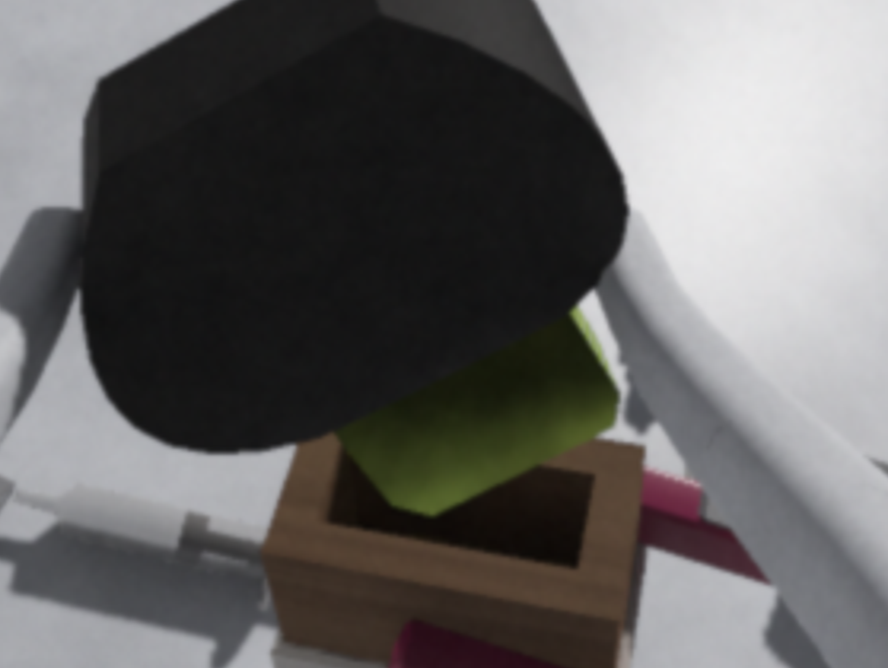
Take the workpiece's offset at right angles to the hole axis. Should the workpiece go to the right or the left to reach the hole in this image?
The left

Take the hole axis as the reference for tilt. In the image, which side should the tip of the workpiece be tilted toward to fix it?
Left

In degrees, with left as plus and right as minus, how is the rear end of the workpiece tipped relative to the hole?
+24°

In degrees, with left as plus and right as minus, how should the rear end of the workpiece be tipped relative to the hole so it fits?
-24°

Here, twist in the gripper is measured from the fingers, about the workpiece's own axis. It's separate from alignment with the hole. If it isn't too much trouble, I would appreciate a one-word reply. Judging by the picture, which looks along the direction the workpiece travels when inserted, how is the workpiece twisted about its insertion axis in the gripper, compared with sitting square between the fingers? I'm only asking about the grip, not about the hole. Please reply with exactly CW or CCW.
CCW

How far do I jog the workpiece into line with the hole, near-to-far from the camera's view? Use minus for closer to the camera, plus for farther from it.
+2.6 mm

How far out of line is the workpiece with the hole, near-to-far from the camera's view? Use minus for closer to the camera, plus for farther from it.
-2.6 mm

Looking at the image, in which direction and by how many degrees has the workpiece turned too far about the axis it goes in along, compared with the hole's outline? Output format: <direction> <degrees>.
counterclockwise 26

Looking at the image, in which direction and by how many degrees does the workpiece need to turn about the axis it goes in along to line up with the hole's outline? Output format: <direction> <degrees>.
clockwise 26

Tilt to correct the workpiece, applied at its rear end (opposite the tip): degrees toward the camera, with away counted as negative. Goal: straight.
6°
